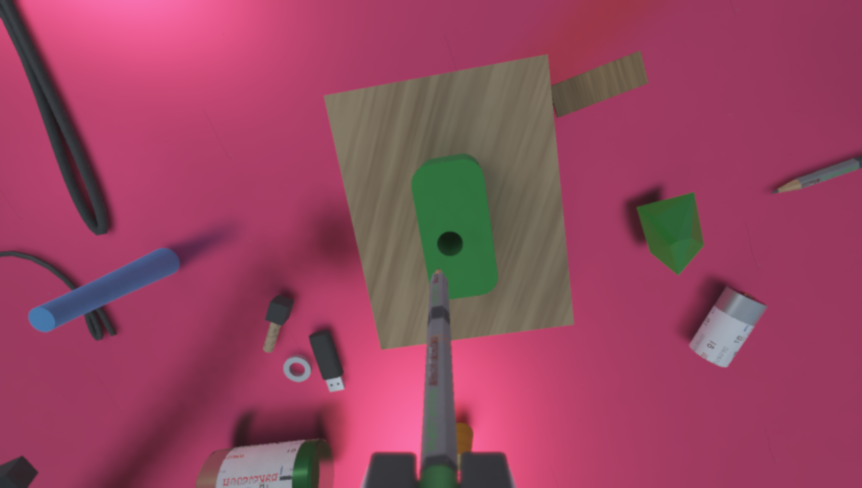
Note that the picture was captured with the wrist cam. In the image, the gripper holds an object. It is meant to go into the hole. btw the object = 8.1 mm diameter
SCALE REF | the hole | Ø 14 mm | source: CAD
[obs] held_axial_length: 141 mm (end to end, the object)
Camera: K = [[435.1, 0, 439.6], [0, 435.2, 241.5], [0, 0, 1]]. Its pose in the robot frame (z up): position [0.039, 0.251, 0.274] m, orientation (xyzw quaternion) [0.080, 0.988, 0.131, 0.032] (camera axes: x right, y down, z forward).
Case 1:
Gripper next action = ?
Swing the object's back end 3° left, pivoting on its leading end. Move the object 4.3 mm right and 5.3 mm to the near side. Then slide it straight in.

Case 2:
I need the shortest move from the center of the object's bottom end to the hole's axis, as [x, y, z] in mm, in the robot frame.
[-5.5, -3.9, 0.0]

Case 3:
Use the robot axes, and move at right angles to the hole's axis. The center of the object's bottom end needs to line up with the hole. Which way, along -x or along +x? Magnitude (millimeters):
-x, 5.5 mm

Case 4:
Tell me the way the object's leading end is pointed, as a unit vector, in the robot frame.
[0.04, -0.01, -1.00]

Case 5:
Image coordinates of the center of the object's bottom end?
(438, 268)

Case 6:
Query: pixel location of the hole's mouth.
(450, 243)

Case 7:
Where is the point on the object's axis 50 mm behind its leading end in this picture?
(438, 312)

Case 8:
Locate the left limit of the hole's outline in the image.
(437, 242)

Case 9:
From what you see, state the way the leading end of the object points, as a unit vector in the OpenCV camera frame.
[0.00, -0.26, 0.96]

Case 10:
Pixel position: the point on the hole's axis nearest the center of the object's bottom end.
(448, 259)

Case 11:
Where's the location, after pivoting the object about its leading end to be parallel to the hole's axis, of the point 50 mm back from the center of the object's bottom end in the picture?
(432, 312)

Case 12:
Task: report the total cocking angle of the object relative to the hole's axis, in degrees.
3°
